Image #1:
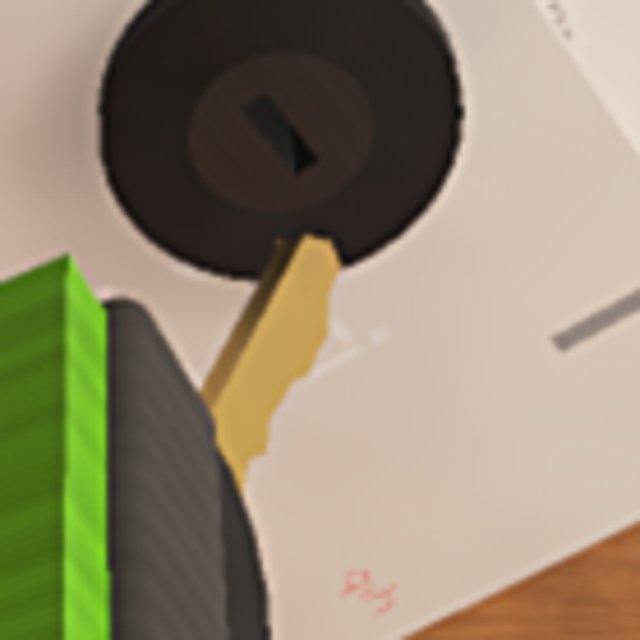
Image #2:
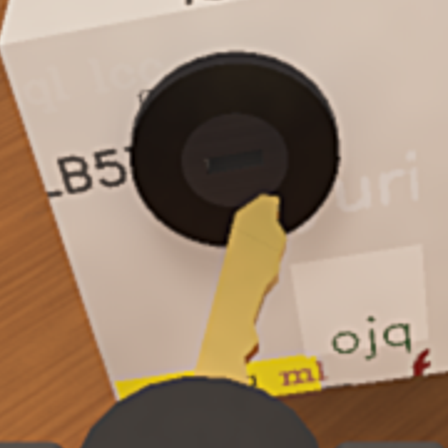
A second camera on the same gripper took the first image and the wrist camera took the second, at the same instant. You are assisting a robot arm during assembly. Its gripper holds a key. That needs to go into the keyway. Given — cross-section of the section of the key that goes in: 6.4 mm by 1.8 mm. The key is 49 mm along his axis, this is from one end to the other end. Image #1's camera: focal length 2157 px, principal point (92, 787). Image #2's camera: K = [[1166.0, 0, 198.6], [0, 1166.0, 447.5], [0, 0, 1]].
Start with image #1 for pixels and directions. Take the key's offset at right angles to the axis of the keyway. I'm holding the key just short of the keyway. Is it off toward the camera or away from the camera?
It's off away from the camera.
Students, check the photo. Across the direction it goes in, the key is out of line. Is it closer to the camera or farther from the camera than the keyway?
Farther
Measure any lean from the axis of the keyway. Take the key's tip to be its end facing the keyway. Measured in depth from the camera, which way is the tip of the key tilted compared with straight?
Away from the camera
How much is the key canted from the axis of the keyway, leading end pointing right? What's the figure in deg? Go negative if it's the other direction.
19
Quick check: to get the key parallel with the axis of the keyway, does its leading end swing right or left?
left
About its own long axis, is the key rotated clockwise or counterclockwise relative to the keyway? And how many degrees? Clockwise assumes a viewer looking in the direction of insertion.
11° clockwise
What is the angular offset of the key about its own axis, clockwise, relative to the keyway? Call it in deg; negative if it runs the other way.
11
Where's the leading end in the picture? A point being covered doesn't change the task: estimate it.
(323, 258)
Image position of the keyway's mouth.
(280, 134)
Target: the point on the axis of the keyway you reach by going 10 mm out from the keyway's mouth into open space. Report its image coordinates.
(289, 224)
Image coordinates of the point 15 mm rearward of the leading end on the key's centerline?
(257, 385)
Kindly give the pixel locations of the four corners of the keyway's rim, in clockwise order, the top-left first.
(239, 108), (265, 92), (320, 160), (295, 176)
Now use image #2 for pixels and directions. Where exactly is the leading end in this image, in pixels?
(270, 201)
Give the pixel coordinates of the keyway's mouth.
(234, 161)
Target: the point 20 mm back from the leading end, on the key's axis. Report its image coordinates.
(233, 350)
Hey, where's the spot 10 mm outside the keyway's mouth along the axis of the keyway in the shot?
(236, 210)
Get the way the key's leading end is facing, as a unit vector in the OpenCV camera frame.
[0.22, -0.86, 0.47]
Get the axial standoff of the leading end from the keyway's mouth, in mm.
10
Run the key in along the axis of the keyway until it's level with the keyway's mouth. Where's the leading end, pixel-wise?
(266, 155)
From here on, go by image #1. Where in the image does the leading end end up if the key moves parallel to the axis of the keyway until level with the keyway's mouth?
(313, 171)
